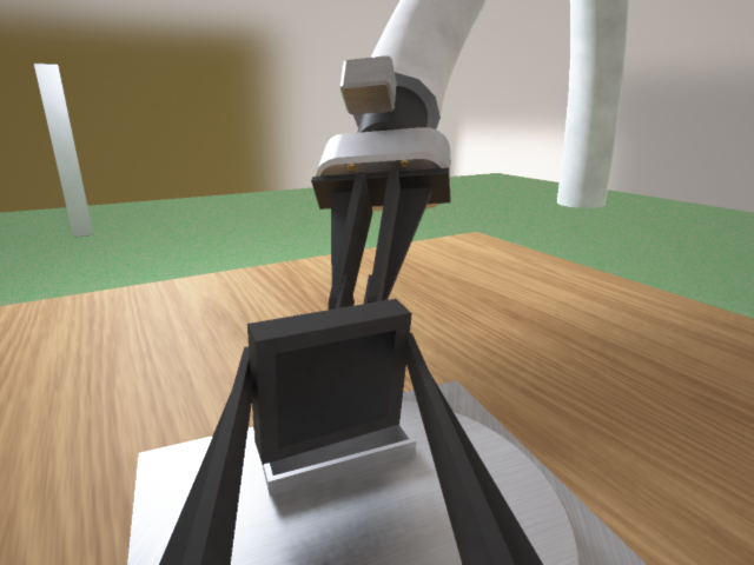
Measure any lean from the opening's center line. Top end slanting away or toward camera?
toward
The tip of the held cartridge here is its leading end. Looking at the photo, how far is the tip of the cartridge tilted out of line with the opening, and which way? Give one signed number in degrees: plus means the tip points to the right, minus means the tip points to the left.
-3°
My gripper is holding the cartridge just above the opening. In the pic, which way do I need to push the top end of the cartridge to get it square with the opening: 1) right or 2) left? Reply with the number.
2
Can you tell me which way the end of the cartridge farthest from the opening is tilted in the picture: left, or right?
Right
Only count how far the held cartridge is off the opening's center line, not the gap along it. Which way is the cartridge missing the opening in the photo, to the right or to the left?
It's missing it to the left.
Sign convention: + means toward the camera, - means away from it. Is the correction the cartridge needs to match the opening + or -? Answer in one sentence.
The correction is -.
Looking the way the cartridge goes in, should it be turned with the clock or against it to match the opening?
With it
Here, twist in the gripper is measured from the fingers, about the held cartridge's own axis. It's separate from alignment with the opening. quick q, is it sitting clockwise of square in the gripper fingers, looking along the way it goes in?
no
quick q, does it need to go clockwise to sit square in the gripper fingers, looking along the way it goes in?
yes
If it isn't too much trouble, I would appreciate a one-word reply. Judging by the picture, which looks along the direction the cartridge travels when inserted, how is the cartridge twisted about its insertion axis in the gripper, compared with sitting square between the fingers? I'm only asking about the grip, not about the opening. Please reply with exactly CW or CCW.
CCW
